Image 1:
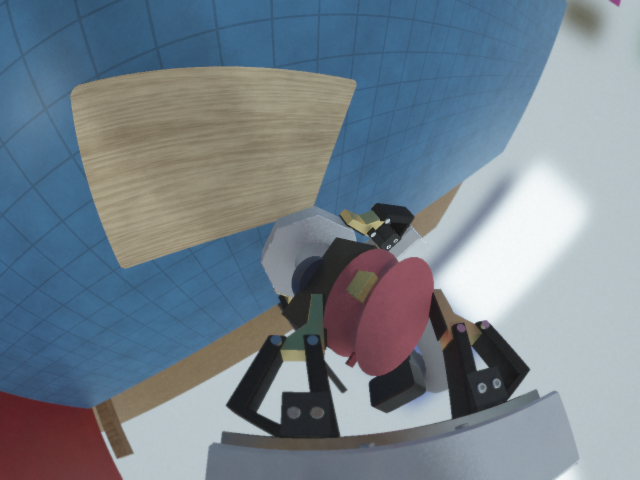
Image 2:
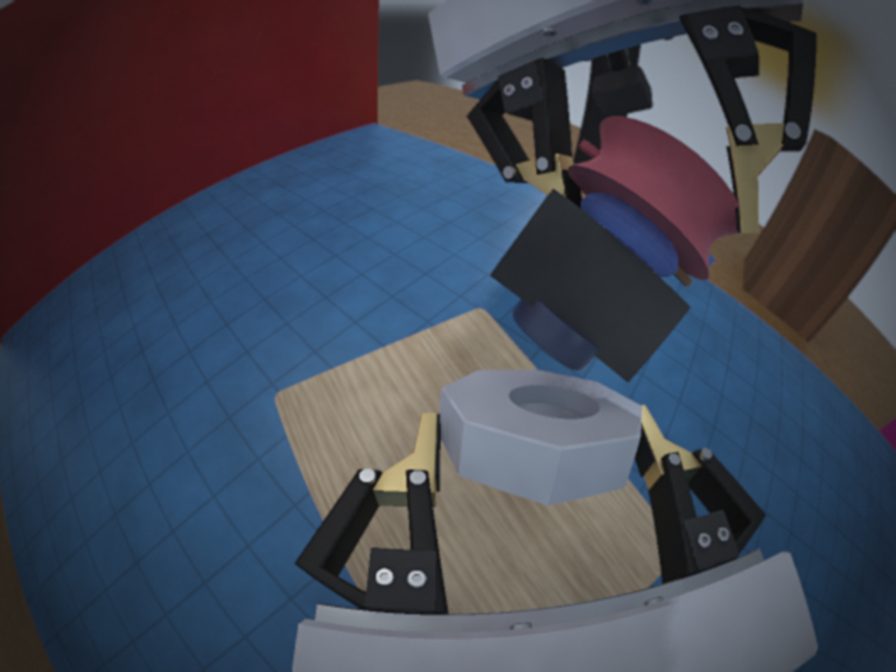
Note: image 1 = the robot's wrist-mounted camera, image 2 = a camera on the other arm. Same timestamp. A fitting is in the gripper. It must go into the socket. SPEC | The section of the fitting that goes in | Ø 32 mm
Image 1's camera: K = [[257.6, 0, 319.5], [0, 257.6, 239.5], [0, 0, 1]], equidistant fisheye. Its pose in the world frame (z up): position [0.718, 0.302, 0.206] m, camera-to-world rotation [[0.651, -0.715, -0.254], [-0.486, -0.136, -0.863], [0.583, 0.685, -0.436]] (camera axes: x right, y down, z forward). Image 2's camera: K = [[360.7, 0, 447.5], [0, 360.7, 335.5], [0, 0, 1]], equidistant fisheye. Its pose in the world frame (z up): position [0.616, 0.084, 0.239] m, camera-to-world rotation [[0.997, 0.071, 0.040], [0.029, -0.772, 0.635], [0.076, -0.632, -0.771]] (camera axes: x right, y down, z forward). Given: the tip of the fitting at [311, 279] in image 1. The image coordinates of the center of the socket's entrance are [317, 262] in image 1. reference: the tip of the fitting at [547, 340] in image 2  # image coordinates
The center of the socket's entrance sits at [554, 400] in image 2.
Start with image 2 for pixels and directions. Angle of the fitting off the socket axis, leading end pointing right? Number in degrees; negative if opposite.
-32
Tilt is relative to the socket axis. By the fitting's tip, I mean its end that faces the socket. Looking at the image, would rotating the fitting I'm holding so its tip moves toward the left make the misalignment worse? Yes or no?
Yes
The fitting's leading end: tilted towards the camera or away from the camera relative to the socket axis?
Away
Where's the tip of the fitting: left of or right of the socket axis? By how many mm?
5.6 mm left
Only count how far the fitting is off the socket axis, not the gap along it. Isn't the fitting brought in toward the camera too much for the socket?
No
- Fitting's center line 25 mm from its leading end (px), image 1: [336, 291]
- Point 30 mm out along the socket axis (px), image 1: [324, 288]
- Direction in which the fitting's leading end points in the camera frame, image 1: [-0.59, -0.15, 0.79]
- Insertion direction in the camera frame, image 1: [-0.14, -0.44, 0.88]
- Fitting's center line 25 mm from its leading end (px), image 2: [593, 283]
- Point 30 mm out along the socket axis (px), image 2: [567, 313]
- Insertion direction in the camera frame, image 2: [-0.08, 0.98, 0.19]
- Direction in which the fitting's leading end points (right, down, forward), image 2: [-0.55, 0.76, 0.35]
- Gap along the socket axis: 19.7 mm
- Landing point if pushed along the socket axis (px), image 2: [539, 395]
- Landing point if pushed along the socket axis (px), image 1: [308, 263]
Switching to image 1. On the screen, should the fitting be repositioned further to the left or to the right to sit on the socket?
It should be repositioned further to the right.
